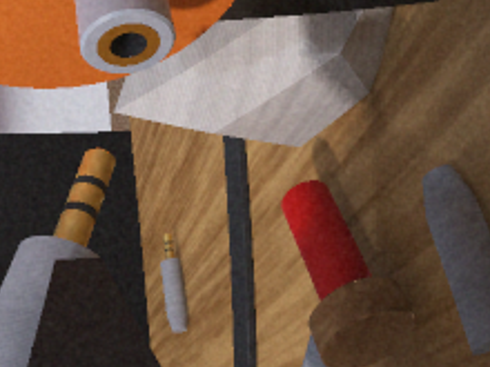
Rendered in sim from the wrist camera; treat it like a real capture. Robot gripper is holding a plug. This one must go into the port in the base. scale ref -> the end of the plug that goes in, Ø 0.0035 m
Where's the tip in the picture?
(101, 155)

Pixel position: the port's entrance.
(128, 45)

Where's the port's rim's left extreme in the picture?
(109, 48)

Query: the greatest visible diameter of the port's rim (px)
38 px

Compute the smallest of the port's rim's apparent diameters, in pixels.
25 px

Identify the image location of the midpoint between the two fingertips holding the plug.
(72, 293)

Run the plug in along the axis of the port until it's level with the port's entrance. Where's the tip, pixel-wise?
(93, 87)

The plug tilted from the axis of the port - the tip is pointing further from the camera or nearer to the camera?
further

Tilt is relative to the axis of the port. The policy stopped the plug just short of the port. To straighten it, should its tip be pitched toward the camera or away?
Its tip should be pitched toward the camera.

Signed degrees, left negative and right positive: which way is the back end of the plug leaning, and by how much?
-20°

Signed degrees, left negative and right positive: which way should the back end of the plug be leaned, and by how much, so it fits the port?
+20°

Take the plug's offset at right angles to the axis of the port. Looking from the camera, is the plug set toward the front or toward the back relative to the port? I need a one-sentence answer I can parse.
It is set toward the back.
